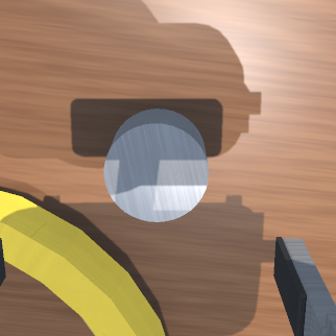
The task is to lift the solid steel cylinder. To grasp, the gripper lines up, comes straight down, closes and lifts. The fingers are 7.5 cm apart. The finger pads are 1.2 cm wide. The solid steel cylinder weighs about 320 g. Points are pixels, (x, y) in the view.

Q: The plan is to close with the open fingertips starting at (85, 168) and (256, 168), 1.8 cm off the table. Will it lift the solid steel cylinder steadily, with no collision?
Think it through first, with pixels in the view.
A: Way in: clear.
The fingers overlap it by 0.9 cm from their tips.
Width at the pads: 4.3 cm
Once gripped, the pads press on it head-on.
Weight: about 320 g
Center of mass: (157, 163), 0.1 cm horizontally from the middle of where it's gripped
The pads can hold that.
Answer: Yes
